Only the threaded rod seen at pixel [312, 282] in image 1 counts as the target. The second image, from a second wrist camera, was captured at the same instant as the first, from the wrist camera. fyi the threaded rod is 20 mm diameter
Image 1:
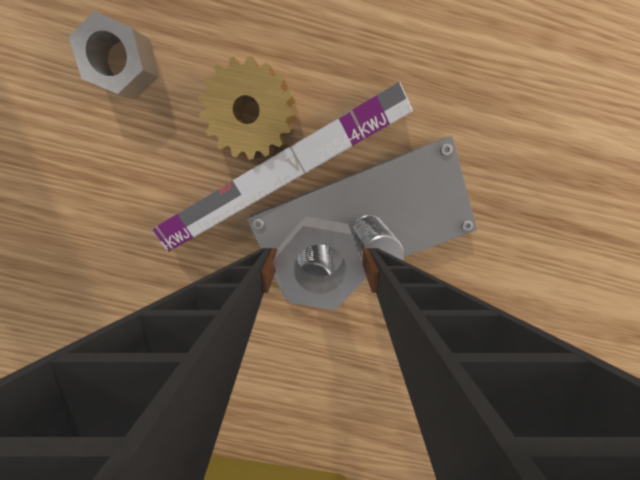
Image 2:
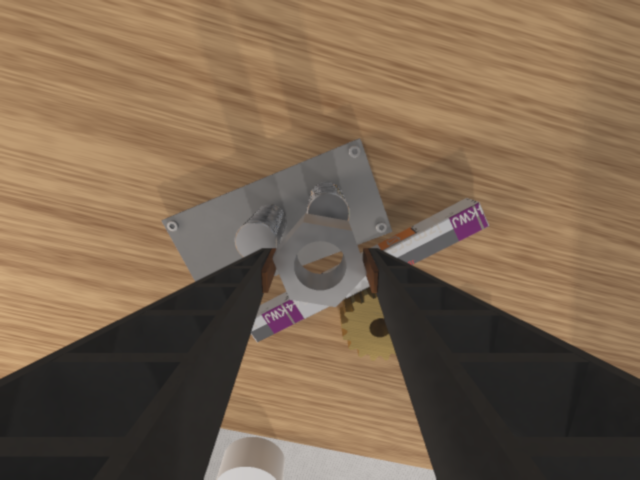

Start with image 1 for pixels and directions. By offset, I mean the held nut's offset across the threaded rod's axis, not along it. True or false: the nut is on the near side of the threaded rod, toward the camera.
True
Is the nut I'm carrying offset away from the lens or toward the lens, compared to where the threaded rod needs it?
It's offset toward the lens.
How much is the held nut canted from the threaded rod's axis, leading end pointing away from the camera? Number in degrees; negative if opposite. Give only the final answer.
0
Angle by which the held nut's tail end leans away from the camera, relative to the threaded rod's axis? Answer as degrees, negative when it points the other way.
0
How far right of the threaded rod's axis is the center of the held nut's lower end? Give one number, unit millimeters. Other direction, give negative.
3
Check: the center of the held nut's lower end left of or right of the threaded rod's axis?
right
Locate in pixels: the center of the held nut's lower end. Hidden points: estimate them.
(319, 255)
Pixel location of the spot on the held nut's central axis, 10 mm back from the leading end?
(319, 263)
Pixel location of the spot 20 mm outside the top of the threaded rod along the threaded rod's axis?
(311, 302)
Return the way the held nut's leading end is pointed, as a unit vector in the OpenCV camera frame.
[0.00, -0.28, 0.96]
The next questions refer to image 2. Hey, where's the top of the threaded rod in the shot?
(328, 214)
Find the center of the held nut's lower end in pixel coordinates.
(320, 252)
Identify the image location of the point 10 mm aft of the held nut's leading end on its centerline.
(320, 260)
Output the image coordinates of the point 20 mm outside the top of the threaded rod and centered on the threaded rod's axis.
(329, 225)
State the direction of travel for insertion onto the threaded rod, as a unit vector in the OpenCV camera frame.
[0.00, -0.28, 0.96]
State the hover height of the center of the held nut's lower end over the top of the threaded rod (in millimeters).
6
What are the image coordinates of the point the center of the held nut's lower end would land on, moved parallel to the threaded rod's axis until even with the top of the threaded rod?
(320, 247)
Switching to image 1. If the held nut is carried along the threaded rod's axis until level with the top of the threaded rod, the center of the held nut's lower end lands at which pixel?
(319, 250)
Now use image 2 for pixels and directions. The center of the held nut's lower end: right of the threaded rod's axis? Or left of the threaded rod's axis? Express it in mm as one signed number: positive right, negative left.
-4
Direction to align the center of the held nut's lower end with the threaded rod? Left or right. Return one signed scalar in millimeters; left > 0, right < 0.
-4
